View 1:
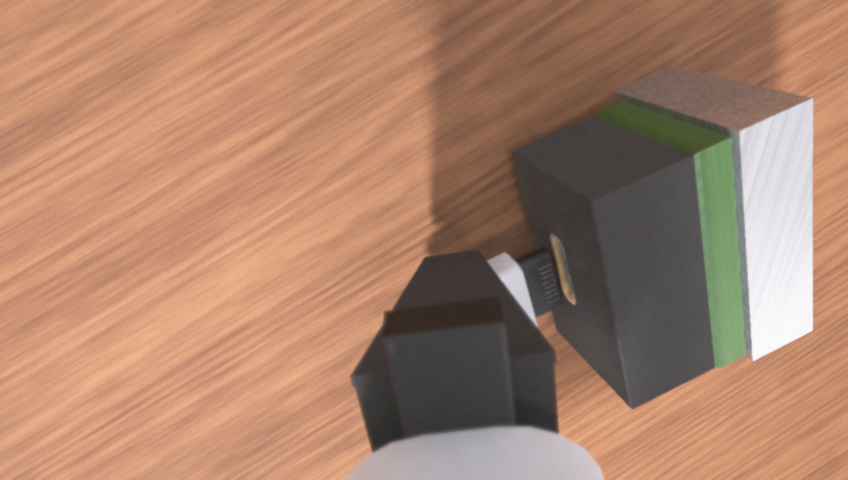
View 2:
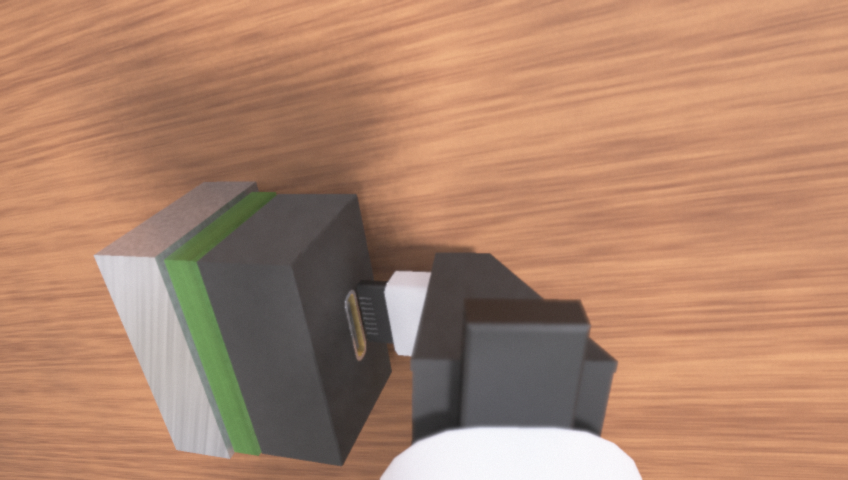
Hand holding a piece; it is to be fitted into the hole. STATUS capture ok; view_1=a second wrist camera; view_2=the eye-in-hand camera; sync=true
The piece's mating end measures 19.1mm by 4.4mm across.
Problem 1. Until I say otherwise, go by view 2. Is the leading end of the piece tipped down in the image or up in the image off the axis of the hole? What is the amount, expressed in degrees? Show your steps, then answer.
Leading end at (364, 311)
10 mm back along its center line: (398, 313)
If it were straight, that would be at (398, 313)
The difference has a component of 0.2 px up in the image
At about 3.68 px/mm, that's 0.2 / 3.68 = 0.1 mm
Its tail end leans asin(0.1 / 10) = 1° that way, so its leading end points down in the image
=> Down, 1°
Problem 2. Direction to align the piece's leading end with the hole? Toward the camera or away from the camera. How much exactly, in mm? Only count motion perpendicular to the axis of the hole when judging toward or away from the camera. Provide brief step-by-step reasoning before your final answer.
View 2: leading end at (364, 311), hole at (355, 325)
View 1: leading end at (552, 276), hole at (563, 269)
Let g be the gap along the axis, d the offset away from view 2's camera, and s the offset downward in view 2
s ≈ -4.2 mm
In view 2 it looks 2.1 mm out along the axis: 0.91 g + 0.42 d + 0.01 s = 2.1
In view 1 it looks 0.5 mm across the axis (down is positive): -0.96 d - 0.29 s = 0.5
Solving: g = 2.0 mm, d = 0.7 mm
=> Toward, 0.7 mm
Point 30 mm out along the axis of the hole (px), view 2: (460, 333)
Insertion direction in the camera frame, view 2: [-0.94, -0.02, 0.33]
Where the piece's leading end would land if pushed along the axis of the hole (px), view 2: (358, 310)
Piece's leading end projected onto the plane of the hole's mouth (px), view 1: (559, 273)
